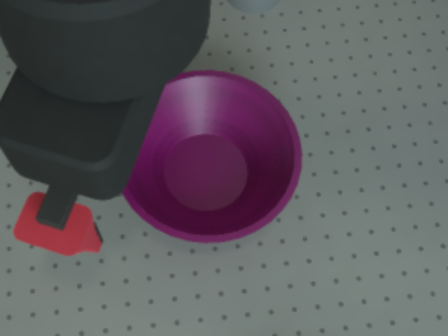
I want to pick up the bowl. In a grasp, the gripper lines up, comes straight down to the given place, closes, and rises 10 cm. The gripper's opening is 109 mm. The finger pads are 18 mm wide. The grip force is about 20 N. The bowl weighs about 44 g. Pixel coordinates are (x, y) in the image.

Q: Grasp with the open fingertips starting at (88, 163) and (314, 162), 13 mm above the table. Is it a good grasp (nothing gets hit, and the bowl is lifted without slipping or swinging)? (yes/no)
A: yes
